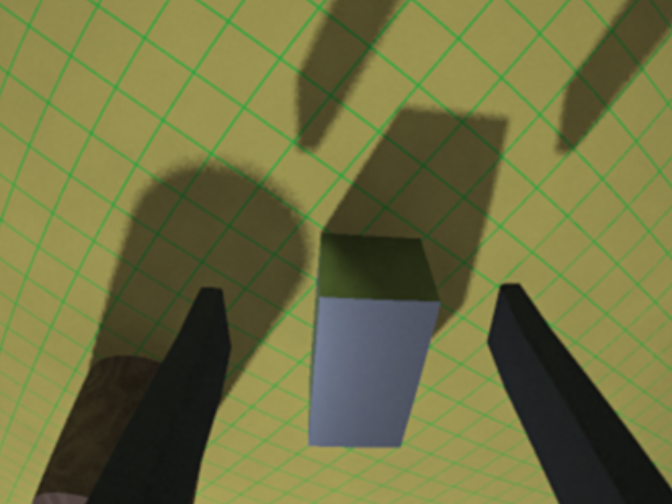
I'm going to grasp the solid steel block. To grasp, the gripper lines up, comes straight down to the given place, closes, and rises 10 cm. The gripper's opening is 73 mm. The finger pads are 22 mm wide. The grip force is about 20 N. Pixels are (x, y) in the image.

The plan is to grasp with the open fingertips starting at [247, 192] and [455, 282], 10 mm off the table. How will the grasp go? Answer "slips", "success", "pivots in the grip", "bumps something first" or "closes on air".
slips
